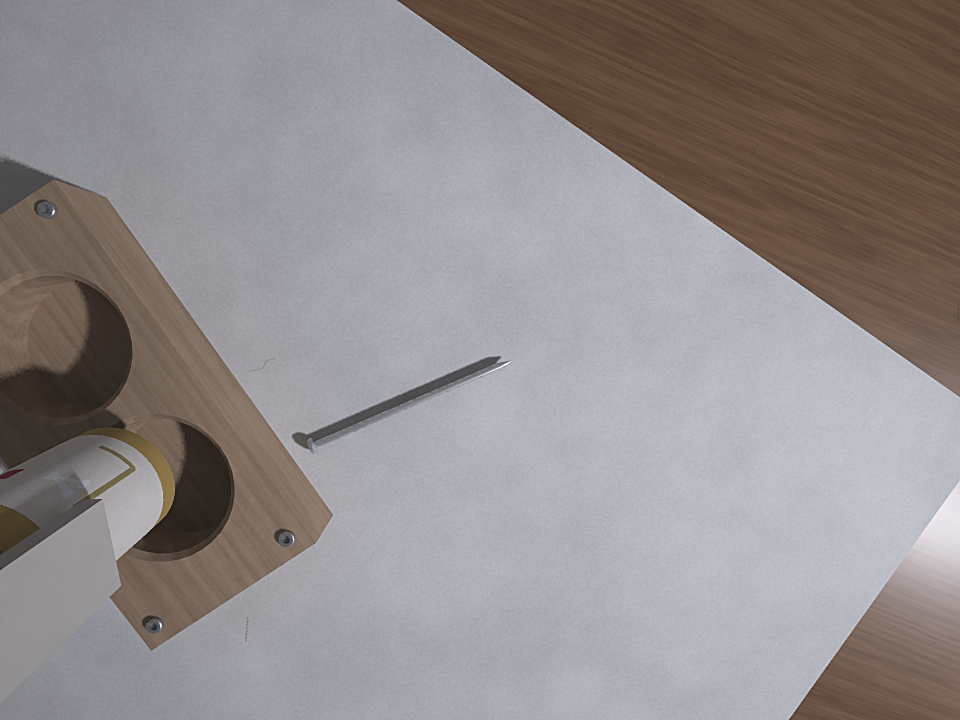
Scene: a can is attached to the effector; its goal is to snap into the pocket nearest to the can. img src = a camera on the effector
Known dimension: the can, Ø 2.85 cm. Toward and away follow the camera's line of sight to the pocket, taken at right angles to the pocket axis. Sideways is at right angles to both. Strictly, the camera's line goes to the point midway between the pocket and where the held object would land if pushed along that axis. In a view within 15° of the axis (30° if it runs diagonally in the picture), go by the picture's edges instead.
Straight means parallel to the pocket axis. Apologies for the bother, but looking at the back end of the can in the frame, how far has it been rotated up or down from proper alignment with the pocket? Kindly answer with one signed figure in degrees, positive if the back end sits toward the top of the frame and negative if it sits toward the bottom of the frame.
-6.1°
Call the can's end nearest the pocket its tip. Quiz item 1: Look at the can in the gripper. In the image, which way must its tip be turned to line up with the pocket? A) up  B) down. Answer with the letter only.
B
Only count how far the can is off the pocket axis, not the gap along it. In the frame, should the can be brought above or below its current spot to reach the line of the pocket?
Below
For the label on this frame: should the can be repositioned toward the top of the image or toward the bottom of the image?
Bottom
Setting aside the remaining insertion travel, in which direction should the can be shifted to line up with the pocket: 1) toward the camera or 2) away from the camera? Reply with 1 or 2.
1
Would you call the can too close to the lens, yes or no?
No
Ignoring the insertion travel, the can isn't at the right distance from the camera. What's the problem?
It's too far from the camera.
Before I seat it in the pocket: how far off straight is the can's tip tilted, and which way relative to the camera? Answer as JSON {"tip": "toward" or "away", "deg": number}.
{"tip": "toward", "deg": 6.0}
